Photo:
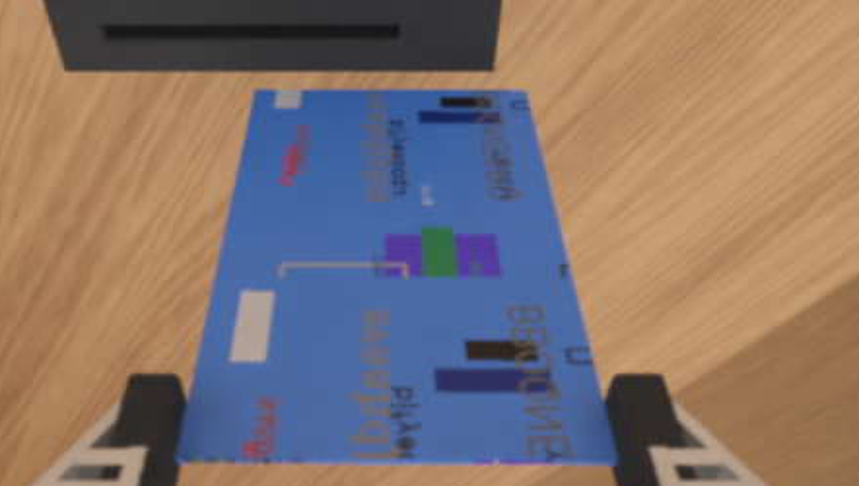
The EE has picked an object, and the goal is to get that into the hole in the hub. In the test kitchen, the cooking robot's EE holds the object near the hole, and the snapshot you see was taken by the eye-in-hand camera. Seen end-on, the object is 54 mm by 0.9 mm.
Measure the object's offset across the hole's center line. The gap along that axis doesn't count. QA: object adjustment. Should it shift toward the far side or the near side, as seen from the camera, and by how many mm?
Near side, 8.4 mm
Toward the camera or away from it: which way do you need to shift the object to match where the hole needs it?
Toward
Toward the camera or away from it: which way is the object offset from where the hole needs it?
Away
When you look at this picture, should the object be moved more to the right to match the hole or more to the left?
left
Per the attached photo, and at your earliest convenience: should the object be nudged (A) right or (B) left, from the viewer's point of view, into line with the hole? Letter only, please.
B
